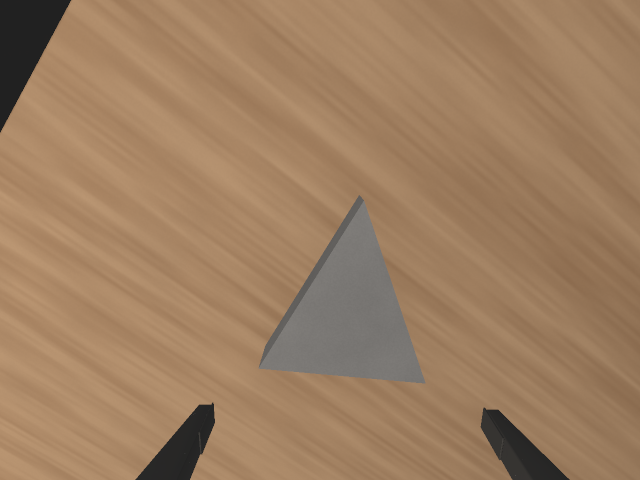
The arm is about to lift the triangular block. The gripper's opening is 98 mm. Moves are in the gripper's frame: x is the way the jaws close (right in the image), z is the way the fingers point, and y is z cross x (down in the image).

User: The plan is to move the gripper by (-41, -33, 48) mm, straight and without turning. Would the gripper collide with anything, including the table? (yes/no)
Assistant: yes

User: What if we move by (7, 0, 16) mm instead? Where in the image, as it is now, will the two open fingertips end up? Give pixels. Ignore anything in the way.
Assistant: (242, 385) and (482, 389)

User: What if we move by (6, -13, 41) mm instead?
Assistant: (250, 327) and (459, 330)
